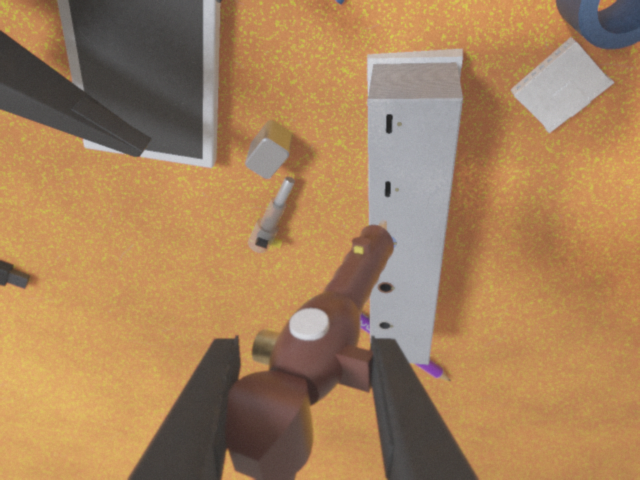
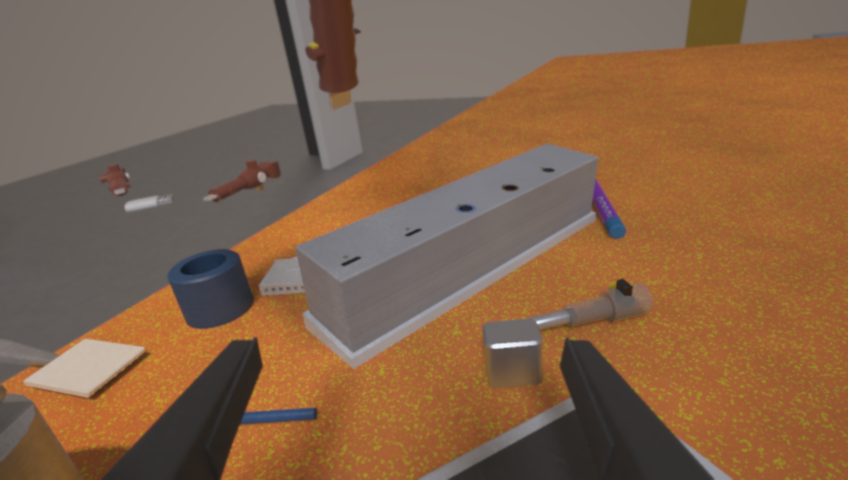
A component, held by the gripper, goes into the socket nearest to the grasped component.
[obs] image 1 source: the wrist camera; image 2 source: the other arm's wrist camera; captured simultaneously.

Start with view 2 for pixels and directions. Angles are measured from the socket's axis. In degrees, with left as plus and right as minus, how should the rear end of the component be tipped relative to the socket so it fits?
+2°
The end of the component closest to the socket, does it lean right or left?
It leans left.
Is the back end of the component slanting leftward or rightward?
It slants rightward.
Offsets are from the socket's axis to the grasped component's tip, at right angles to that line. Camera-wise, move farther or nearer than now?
Nearer
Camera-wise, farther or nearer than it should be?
Farther
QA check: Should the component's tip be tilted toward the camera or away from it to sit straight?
The tip should be tilted 17° toward the camera.
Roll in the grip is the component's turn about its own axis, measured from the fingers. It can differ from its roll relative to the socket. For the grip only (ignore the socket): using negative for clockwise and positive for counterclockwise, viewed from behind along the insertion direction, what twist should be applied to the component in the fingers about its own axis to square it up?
-7°
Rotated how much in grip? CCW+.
+7°
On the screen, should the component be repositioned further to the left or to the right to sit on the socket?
It should be repositioned further to the left.
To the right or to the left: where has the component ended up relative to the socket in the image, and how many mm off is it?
To the right, 4.6 mm
